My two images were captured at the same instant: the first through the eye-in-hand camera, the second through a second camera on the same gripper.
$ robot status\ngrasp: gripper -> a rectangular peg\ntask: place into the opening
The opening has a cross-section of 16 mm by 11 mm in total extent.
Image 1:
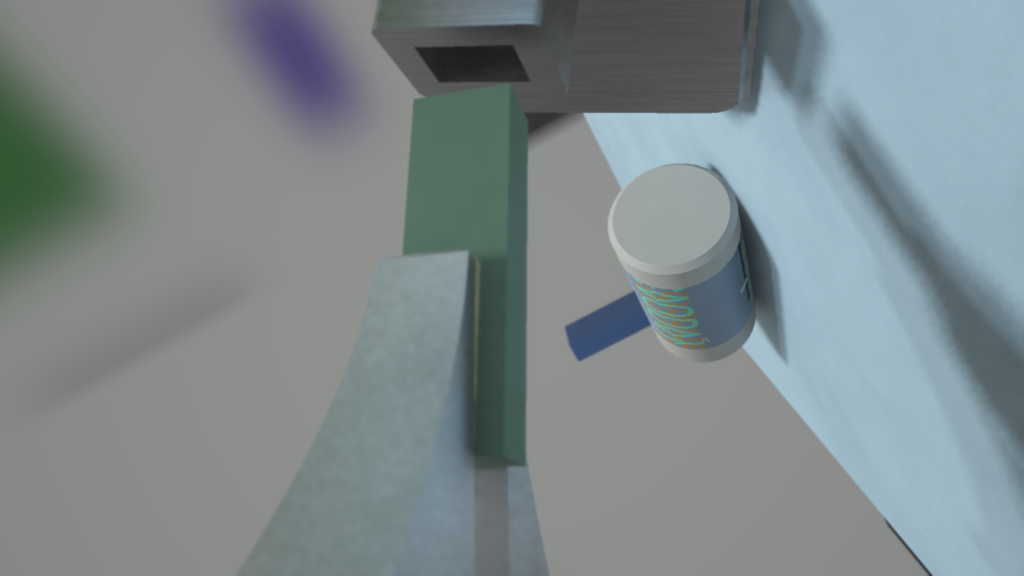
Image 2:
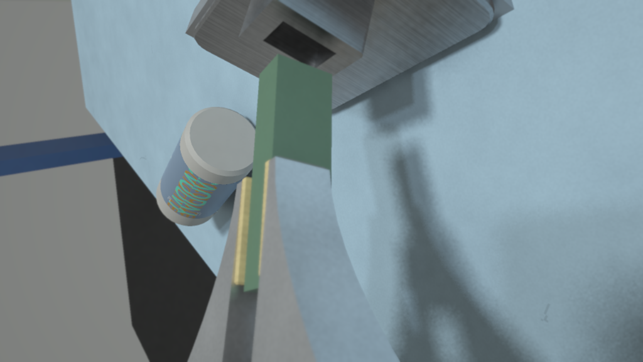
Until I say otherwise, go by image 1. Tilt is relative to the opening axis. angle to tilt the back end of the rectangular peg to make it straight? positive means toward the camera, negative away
-10°
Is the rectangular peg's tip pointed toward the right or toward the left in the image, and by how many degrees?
Toward the left, 6°
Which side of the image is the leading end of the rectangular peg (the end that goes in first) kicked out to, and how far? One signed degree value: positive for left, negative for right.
6°
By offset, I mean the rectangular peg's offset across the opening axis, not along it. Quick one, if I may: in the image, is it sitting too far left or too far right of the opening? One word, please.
right
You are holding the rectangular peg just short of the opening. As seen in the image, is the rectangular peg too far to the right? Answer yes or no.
Yes
